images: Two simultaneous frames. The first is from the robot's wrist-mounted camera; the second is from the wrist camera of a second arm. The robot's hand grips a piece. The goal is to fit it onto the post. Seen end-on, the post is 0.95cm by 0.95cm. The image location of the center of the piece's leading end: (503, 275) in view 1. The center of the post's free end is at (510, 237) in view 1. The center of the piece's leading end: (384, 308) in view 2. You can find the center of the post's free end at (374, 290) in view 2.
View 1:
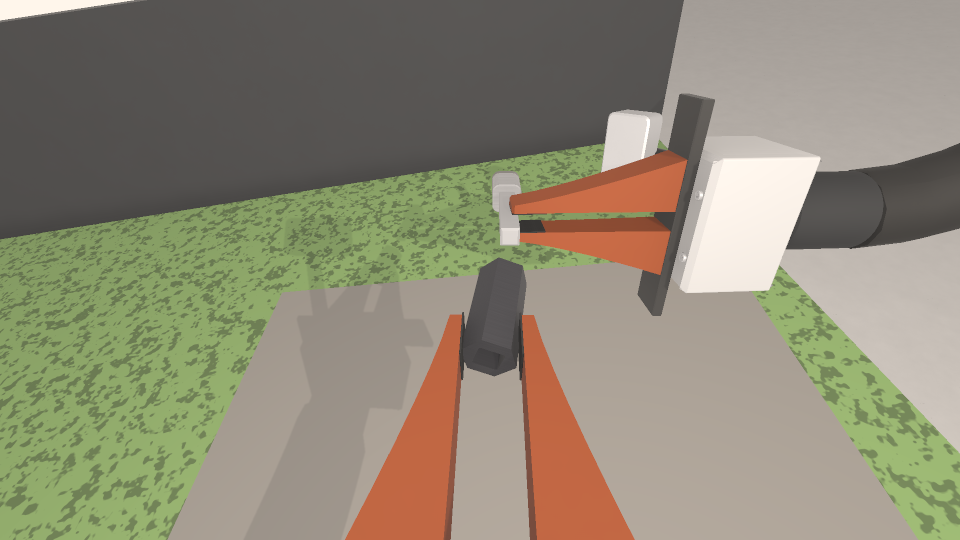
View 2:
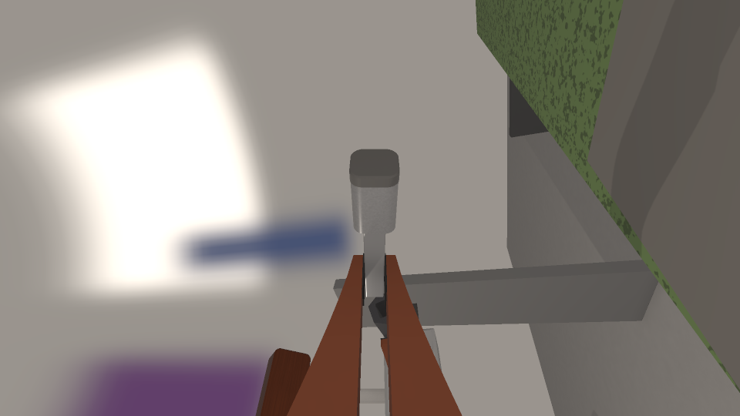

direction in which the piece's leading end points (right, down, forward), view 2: [-0.23, -0.59, -0.77]
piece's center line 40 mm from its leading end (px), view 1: (490, 349)
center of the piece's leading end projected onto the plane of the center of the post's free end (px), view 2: (385, 284)
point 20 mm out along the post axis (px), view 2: (374, 308)

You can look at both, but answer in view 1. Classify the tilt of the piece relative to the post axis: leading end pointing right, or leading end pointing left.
right

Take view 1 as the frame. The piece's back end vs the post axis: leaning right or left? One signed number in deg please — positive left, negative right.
9
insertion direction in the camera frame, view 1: [0.02, -0.49, 0.87]
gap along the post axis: 25.8 mm
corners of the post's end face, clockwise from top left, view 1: (502, 230), (518, 230), (518, 245), (501, 245)
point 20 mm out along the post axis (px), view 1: (511, 256)

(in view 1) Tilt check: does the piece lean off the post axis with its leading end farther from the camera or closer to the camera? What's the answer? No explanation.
closer

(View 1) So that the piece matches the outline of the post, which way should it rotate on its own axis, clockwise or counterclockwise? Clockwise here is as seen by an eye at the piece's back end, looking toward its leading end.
counterclockwise

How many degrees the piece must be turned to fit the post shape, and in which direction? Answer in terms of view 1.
19° counterclockwise

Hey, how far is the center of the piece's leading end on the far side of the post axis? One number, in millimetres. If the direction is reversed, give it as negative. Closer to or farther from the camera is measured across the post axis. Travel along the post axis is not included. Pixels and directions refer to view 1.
6.0

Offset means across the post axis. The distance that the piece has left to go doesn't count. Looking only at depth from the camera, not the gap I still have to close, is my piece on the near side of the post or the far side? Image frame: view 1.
It's on the far side.
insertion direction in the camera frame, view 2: [0.00, -0.72, -0.70]
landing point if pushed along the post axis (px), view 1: (502, 249)
